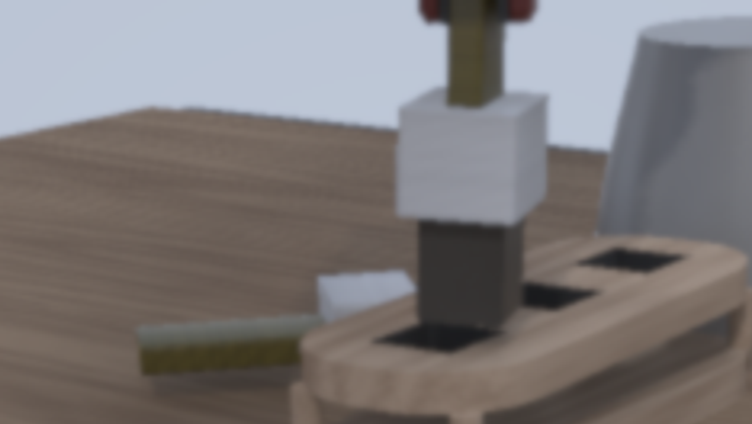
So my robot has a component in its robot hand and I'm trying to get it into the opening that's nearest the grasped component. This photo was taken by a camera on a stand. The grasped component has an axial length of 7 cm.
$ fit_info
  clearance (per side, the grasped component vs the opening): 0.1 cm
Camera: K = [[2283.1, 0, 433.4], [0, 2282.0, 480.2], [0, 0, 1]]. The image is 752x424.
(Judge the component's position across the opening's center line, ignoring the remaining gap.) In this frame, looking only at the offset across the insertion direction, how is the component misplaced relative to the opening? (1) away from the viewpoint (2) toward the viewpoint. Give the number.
2
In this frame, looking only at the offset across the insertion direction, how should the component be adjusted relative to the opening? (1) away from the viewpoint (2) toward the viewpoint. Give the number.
1
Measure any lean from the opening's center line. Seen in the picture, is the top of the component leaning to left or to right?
right
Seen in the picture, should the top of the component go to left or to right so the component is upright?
left
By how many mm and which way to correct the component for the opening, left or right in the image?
5 mm left
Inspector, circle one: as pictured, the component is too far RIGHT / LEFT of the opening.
Right
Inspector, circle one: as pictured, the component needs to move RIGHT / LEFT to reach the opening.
Left
